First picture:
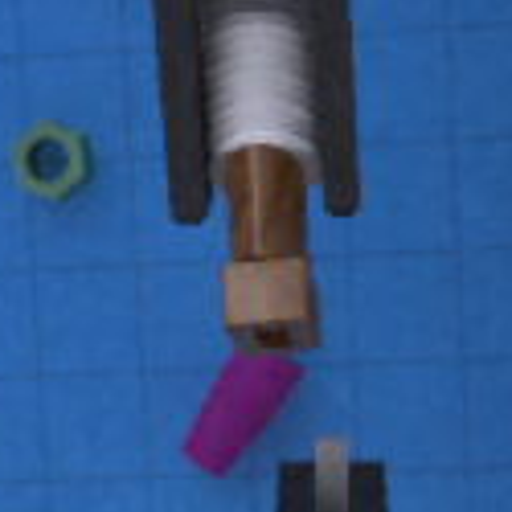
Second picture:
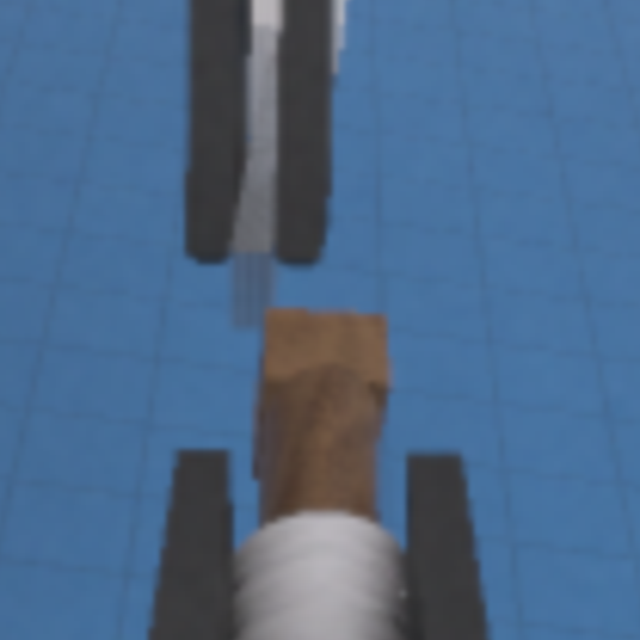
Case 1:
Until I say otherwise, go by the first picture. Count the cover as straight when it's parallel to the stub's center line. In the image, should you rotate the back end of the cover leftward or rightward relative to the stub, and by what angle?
Rightward, 3°

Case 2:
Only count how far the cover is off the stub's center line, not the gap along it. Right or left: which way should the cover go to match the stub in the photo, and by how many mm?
Right, 8 mm

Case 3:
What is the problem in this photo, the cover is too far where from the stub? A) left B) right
A

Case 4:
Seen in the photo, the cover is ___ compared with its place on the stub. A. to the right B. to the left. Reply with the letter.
B

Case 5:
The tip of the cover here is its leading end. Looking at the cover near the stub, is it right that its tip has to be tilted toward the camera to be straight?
No
